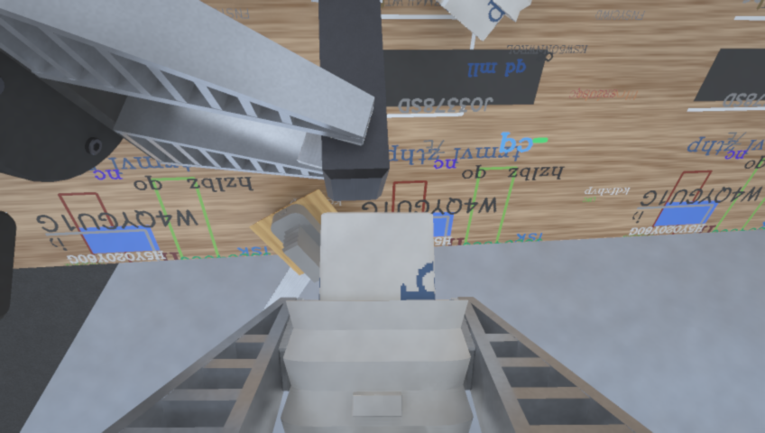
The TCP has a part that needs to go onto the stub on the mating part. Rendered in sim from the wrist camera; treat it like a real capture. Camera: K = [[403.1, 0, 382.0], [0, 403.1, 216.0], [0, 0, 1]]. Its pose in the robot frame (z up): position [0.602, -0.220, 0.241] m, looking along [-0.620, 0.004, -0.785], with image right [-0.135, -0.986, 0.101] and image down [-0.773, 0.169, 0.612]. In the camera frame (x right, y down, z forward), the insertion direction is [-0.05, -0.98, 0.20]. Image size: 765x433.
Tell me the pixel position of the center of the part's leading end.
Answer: [377, 226]
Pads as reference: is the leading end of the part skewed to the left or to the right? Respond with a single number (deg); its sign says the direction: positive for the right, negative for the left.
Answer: 0
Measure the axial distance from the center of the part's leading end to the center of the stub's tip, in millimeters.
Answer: 10.7
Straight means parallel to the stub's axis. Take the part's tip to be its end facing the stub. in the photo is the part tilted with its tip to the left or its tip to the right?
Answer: right
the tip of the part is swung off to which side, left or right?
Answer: right
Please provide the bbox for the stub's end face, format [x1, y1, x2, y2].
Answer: [330, 178, 381, 201]
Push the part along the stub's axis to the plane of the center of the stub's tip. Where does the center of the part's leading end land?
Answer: [375, 181]
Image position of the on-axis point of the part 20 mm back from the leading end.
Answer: [377, 316]
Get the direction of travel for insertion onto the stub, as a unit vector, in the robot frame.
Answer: [0.64, -0.11, -0.76]
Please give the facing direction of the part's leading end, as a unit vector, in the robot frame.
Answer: [0.64, -0.16, -0.75]
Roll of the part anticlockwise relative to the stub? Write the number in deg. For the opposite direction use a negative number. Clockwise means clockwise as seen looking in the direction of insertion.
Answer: +4
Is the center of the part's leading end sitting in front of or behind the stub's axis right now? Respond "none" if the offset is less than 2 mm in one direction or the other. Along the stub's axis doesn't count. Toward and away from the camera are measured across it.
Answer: in front
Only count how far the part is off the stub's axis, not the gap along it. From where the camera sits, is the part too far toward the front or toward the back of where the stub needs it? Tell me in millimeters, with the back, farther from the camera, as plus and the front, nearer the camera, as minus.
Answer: -7.9 mm
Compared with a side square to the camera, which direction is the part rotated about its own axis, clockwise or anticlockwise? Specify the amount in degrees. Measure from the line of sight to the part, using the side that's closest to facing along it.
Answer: 0°
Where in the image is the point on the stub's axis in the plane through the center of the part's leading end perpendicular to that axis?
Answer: [357, 232]
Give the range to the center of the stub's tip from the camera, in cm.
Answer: 10.2 cm
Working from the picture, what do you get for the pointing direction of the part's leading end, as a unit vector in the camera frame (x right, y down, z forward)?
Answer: [0.00, -0.98, 0.20]
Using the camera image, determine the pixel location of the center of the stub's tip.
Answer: [355, 190]
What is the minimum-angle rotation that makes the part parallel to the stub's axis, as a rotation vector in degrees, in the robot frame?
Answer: [2, 0, 2]
